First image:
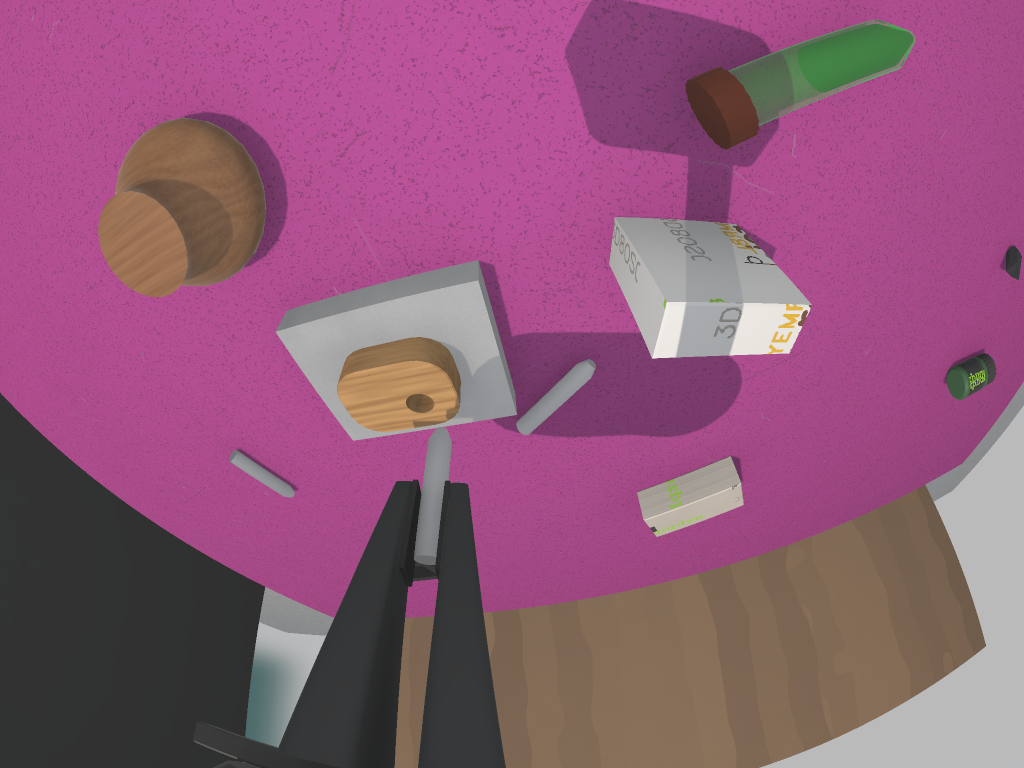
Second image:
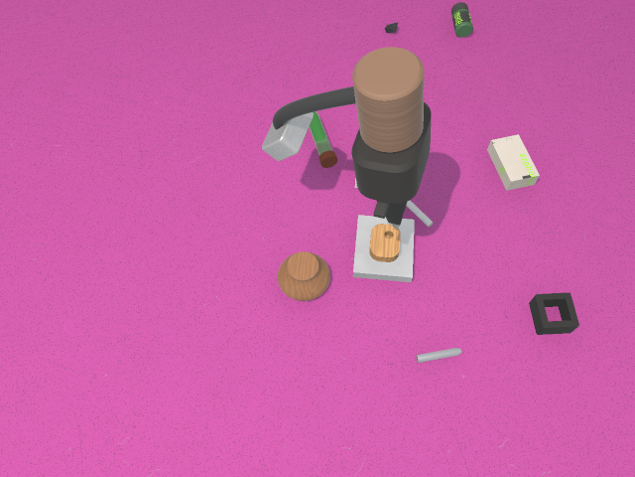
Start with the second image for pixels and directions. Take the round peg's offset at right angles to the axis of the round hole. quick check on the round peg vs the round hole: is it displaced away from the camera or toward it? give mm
away from the camera, 6.9 mm
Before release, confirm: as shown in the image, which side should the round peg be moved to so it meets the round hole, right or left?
Left
